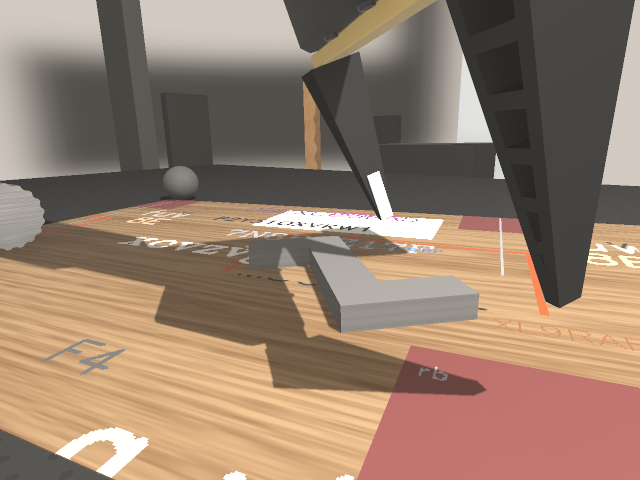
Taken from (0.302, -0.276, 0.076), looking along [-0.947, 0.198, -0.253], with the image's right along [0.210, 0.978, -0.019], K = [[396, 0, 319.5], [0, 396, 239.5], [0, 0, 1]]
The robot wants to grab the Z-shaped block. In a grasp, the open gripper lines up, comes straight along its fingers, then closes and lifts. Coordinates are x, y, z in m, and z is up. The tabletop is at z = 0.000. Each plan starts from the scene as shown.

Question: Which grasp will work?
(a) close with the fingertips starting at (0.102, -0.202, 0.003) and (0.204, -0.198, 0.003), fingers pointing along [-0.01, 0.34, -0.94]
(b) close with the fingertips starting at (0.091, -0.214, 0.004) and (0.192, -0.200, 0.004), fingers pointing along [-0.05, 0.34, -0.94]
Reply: (a)
